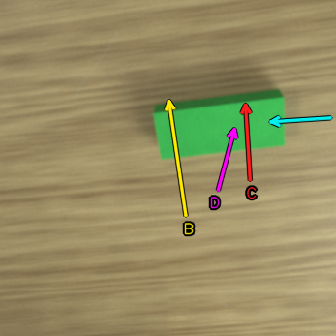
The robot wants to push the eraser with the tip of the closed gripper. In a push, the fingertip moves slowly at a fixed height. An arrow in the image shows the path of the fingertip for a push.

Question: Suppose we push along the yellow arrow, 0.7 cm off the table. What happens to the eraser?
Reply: It slides, and turns clockwise by about 45° (seen from above).
